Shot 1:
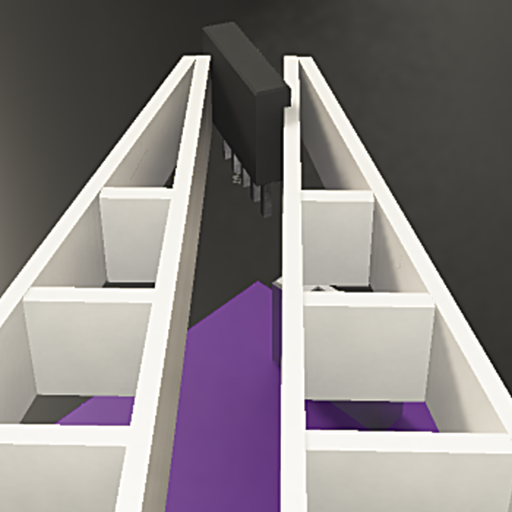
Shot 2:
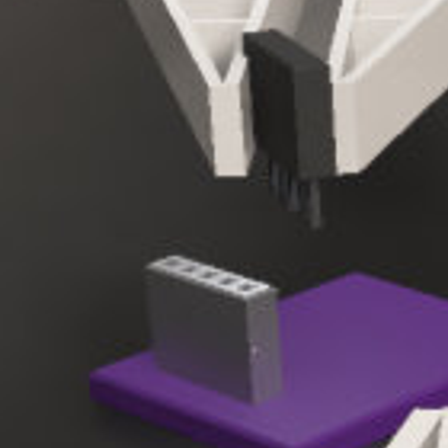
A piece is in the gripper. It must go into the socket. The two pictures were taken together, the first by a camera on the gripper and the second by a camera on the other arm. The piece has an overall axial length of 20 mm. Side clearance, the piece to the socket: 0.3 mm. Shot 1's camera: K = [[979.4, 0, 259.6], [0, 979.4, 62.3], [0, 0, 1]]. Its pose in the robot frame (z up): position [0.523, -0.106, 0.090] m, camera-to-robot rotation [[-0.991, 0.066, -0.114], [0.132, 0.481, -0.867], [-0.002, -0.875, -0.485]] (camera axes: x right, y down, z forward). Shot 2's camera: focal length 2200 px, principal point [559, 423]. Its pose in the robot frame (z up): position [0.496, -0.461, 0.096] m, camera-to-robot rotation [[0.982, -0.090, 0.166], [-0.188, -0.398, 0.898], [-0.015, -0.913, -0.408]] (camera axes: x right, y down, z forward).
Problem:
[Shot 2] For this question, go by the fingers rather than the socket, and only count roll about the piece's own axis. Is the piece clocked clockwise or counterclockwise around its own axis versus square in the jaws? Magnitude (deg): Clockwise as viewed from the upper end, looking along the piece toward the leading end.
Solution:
Counterclockwise, 24 deg
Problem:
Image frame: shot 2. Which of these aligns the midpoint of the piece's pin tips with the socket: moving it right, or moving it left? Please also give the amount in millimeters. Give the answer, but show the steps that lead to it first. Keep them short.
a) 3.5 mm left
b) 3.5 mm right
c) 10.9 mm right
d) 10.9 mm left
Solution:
Leading end at [295, 209], socket at [209, 275]
Gap along the axis ≈ 11.7 mm
Pushed straight in, it lands at [301, 301]
Its miss has a component of 90.1 px right
Scale that way ≈ 8.23 px/mm
Offset = 90.1 / 8.23 = 10.9 mm
Final answer: d
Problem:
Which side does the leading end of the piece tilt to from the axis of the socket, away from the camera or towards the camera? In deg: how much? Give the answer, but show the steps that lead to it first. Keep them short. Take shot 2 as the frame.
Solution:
If it were straight, the piece would be seen about 72° from end-on
It's seen about 72° from end-on
Its upper end leans 72 - 72 = 0°
Final answer: 0 deg
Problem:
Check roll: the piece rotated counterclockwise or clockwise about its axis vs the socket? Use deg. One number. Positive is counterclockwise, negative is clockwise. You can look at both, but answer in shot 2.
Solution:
-24
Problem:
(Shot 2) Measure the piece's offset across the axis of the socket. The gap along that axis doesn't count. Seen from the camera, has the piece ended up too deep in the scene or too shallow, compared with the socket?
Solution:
Too shallow
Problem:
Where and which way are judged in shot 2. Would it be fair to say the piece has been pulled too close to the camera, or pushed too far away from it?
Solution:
pulled
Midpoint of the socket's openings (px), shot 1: [338, 306]
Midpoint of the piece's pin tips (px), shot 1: [245, 184]
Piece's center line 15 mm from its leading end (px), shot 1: [244, 86]
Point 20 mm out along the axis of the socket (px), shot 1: [345, 179]
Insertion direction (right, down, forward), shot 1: [0.00, 0.87, 0.48]
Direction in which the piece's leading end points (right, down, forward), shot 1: [0.00, 0.87, 0.48]
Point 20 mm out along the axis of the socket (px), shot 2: [196, 119]
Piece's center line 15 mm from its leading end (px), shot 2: [287, 86]
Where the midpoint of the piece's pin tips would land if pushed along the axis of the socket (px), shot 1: [246, 253]
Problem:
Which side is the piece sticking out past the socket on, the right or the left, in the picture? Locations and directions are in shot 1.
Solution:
left
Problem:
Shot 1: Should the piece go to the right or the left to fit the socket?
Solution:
It should go to the right.
